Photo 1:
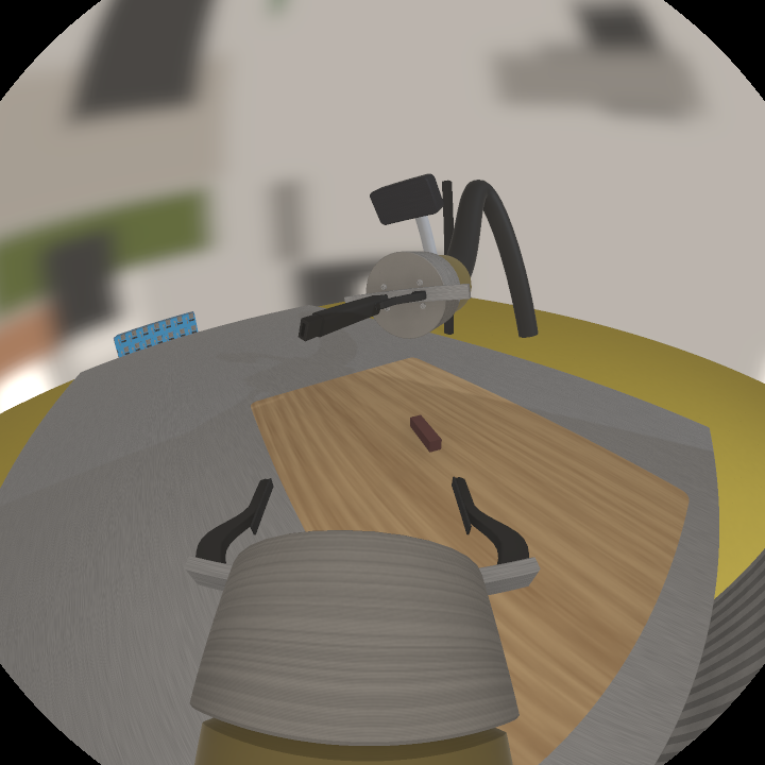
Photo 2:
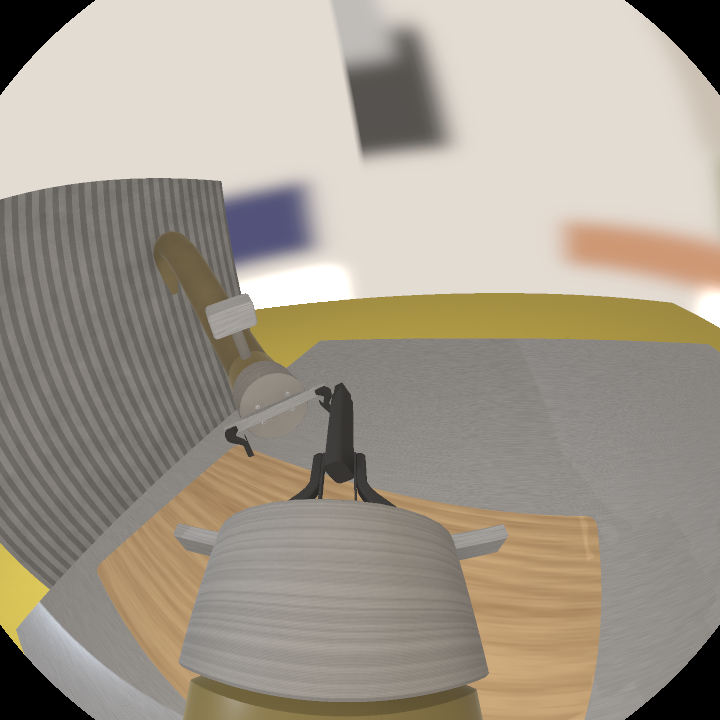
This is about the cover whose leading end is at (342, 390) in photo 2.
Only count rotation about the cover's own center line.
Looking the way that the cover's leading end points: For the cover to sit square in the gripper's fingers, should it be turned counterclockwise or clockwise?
Clockwise
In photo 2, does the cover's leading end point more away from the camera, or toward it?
Away
